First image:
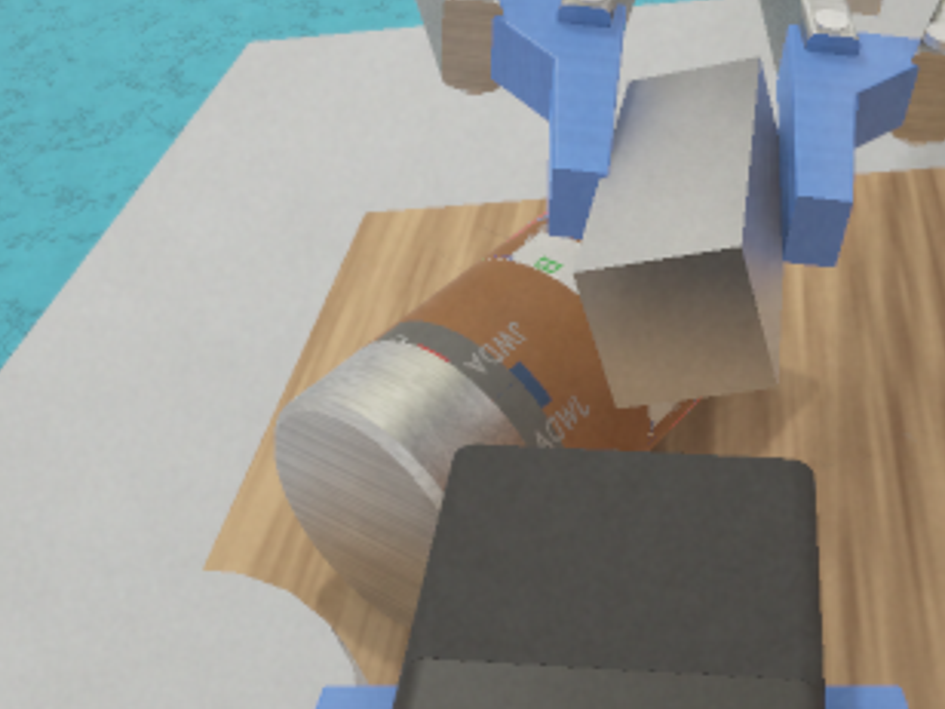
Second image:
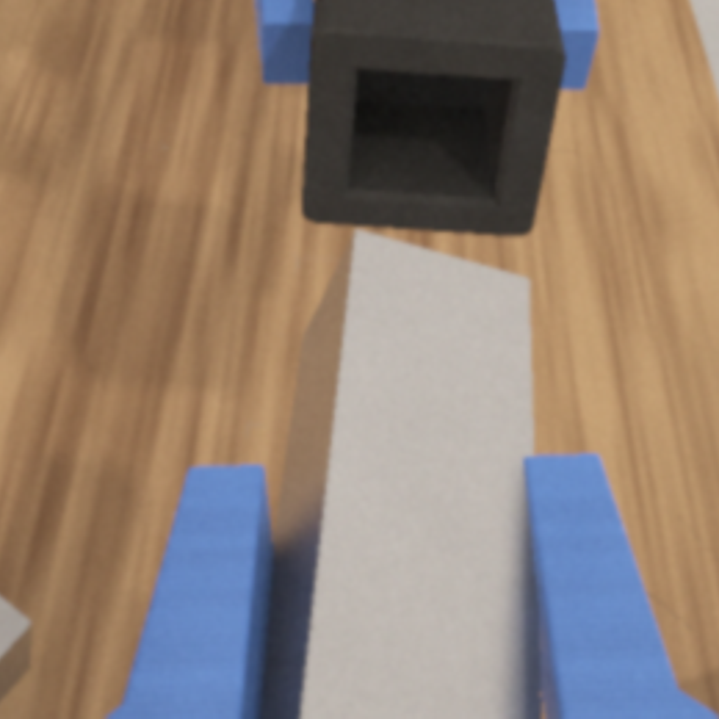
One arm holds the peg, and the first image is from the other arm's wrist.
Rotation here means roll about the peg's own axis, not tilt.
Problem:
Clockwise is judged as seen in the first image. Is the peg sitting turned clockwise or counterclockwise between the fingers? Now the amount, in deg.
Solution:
Counterclockwise, 21 deg
